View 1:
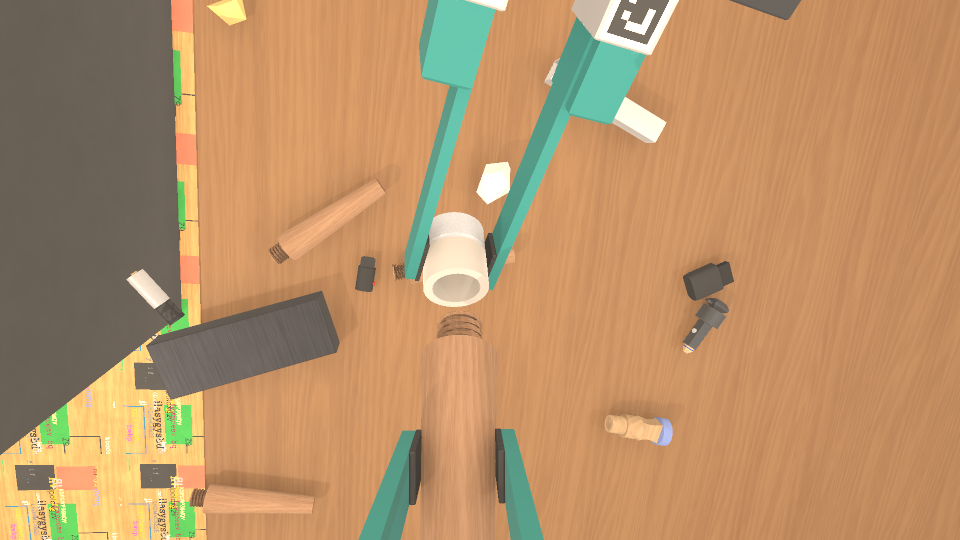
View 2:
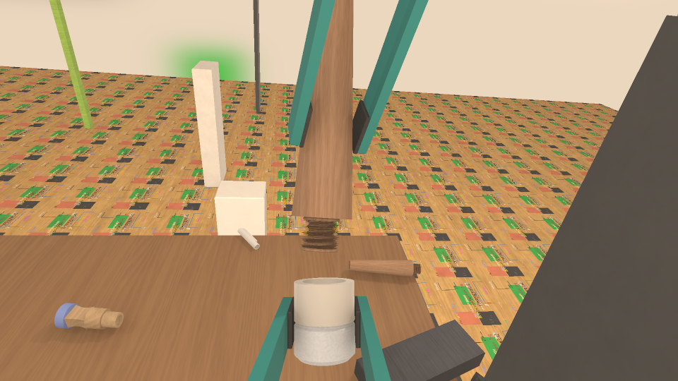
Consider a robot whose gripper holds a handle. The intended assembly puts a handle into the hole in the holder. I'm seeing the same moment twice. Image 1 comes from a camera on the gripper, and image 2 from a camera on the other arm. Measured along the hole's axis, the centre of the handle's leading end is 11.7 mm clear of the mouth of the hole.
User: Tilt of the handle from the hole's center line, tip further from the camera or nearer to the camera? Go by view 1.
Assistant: further

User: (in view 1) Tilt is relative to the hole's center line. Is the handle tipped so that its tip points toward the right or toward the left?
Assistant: Its tip points toward the right.

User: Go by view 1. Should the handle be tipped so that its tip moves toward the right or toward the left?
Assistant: Its tip should move toward the left.

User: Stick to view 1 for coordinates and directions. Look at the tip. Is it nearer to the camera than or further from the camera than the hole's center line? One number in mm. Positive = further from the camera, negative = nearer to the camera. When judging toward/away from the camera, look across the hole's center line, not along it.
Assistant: 5
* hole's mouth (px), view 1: (456,288)
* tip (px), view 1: (459,323)
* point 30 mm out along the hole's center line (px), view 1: (460,363)
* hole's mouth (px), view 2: (324,281)
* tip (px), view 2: (319,250)
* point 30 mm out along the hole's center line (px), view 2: (323,205)
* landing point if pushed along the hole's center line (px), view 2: (319,279)
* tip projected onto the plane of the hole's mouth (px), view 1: (458,296)
